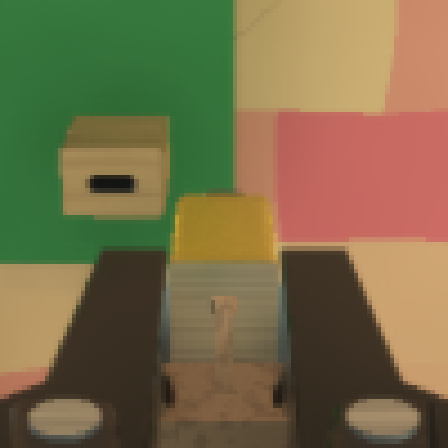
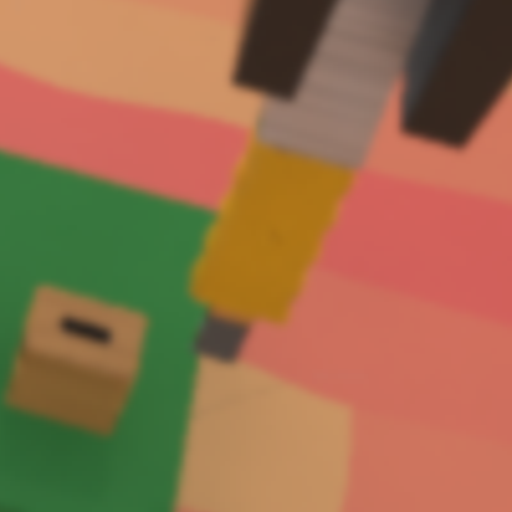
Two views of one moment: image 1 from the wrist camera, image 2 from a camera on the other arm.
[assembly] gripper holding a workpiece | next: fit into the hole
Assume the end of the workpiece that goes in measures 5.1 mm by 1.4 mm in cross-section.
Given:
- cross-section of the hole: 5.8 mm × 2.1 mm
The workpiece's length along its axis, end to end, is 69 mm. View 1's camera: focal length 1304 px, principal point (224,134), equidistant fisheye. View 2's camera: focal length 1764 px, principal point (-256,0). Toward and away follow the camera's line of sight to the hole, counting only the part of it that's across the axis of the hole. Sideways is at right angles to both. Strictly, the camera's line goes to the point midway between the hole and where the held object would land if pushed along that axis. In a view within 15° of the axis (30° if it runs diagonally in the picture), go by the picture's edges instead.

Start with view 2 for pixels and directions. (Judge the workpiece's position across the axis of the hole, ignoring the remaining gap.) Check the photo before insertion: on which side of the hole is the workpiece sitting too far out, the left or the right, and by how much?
The right, 14.0 mm
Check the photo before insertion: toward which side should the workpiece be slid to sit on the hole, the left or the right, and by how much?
The left, 14.0 mm
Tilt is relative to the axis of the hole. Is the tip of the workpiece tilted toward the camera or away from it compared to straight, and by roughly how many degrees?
Toward the camera, 8.1°
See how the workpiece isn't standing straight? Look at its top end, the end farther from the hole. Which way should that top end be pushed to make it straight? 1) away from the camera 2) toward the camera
2
